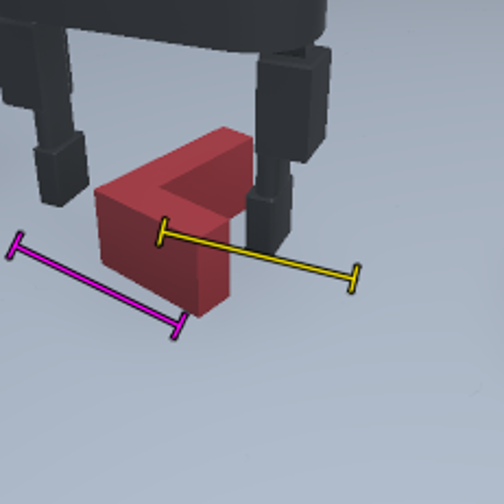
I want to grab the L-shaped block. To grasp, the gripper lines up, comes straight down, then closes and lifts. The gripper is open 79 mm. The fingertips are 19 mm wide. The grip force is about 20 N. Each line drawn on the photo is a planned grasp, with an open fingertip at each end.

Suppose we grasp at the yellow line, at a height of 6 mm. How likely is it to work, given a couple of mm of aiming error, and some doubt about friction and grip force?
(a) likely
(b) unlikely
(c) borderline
b
